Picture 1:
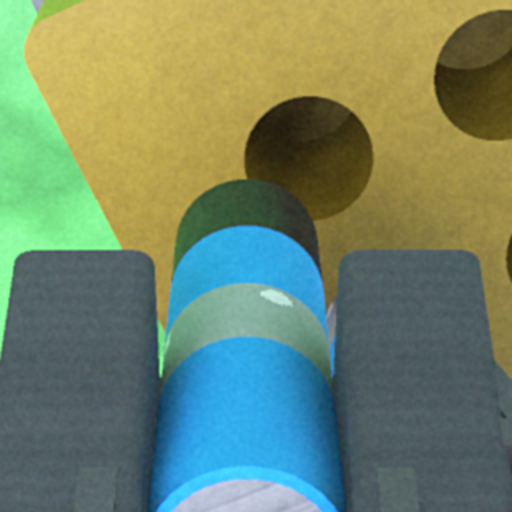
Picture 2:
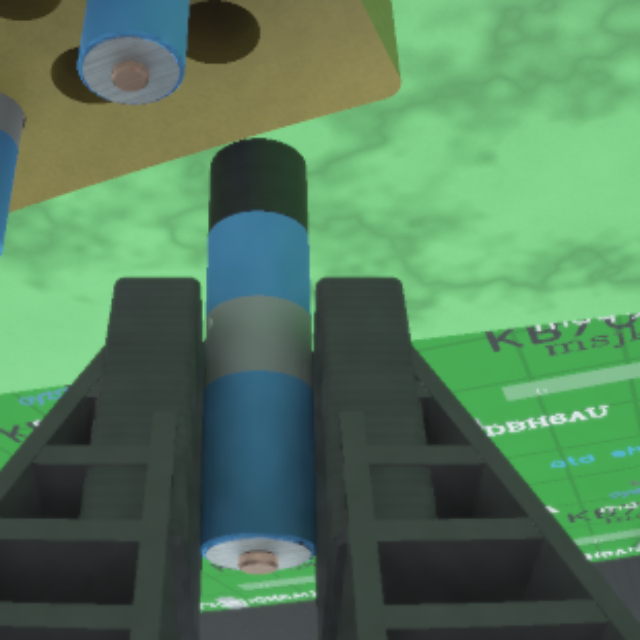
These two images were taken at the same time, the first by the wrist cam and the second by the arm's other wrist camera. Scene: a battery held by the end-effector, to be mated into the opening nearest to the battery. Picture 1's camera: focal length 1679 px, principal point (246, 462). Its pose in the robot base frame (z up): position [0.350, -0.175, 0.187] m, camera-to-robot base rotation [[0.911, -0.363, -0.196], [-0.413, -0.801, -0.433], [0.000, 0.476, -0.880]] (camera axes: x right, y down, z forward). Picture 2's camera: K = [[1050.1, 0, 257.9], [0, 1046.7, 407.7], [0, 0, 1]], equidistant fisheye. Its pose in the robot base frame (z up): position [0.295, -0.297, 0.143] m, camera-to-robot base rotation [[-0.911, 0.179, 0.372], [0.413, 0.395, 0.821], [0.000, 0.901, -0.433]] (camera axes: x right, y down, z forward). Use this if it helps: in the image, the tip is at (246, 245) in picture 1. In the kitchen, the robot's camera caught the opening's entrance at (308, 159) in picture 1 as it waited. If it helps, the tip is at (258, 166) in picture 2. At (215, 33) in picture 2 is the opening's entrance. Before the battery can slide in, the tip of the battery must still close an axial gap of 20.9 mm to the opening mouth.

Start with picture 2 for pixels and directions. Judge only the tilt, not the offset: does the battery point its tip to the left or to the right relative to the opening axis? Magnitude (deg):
0 degrees
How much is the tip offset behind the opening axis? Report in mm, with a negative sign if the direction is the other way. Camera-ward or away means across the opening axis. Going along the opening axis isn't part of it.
0.2
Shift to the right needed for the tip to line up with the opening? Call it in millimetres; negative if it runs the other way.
-5.2
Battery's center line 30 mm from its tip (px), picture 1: (246, 433)
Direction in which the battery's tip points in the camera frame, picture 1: [0.00, -0.48, 0.88]
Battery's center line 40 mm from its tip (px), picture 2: (258, 513)
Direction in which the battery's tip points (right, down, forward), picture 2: [0.00, -0.90, 0.43]
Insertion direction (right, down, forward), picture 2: [0.00, -0.90, 0.43]
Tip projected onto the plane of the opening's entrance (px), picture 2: (258, 34)
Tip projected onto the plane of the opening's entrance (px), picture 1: (246, 156)
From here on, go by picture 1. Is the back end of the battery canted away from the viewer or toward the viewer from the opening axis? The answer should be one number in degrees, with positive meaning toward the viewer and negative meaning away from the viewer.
0
